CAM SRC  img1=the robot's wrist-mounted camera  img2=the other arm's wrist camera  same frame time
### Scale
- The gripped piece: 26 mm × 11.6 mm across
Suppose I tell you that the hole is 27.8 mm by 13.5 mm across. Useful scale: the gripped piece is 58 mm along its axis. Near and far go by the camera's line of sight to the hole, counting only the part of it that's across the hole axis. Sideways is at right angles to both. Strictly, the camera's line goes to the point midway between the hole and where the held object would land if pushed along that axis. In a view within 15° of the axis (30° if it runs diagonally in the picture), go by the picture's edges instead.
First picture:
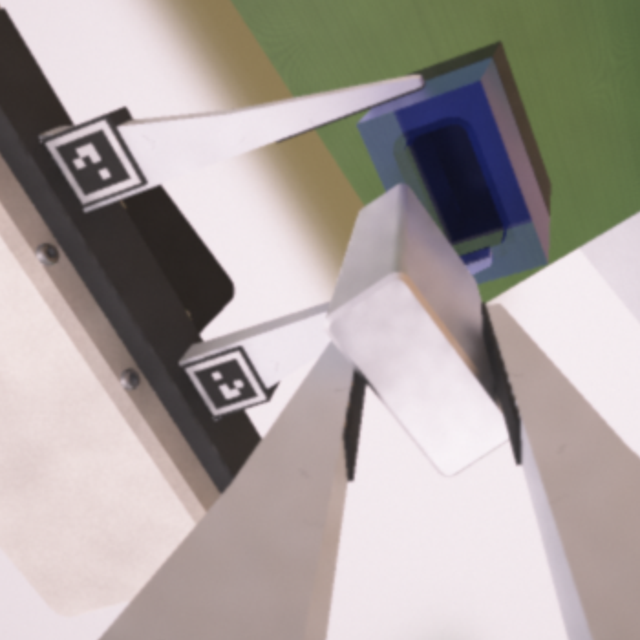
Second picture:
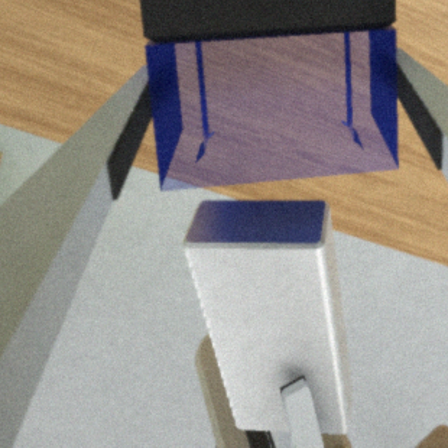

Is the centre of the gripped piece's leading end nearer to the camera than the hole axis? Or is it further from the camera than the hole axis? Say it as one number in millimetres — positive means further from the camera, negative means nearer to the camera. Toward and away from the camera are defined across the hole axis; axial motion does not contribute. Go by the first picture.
9.3
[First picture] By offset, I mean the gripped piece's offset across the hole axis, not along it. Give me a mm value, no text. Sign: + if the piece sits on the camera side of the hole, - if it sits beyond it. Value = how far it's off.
-9.3
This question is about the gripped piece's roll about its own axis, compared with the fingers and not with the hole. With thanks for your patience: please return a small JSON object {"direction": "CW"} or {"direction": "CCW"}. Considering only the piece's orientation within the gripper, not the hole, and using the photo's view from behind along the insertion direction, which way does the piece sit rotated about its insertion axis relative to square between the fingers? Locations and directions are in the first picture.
{"direction": "CCW"}
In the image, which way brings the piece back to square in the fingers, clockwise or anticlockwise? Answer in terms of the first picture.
clockwise
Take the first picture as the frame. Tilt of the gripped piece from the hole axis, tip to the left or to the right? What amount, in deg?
7° left
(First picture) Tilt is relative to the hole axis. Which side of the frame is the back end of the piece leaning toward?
Right
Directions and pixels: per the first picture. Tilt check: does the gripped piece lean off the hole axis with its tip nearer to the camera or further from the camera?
Further
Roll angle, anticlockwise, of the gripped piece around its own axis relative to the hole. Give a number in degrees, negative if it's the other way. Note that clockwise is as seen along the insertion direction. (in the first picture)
13
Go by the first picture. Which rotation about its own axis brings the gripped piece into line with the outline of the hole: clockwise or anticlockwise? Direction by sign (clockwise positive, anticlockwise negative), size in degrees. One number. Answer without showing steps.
13
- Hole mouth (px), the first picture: (455, 196)
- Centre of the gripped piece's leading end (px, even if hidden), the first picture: (418, 249)
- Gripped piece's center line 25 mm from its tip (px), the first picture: (420, 290)
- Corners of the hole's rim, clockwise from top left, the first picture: (398, 144), (461, 123), (508, 245), (449, 263)
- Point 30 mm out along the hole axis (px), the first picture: (430, 259)
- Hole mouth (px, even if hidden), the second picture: (280, 147)
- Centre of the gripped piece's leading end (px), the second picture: (257, 220)
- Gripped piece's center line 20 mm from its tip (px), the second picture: (272, 293)
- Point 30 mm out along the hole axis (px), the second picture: (288, 282)
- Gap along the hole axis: 10.2 mm
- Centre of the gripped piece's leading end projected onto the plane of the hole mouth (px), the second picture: (253, 169)
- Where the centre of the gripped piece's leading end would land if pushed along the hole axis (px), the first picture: (427, 229)
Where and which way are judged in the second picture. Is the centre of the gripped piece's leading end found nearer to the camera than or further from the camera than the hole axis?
Nearer
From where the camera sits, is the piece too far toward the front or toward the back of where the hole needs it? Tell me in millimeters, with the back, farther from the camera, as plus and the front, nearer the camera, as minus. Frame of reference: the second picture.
-8.2 mm
